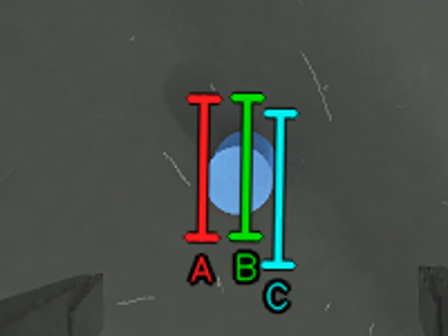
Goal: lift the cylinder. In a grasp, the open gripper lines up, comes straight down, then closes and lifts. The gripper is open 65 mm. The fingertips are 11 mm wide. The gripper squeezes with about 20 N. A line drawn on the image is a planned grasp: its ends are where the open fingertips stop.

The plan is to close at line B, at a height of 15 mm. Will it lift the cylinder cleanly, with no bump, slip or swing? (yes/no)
yes
